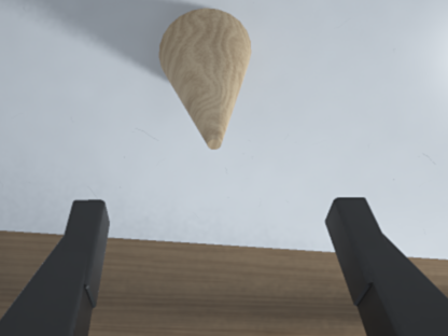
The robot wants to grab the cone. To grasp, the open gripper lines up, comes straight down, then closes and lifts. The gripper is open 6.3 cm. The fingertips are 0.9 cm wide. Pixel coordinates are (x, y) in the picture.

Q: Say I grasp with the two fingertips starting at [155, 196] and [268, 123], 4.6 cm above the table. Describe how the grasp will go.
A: The fingers miss it, and close on air.
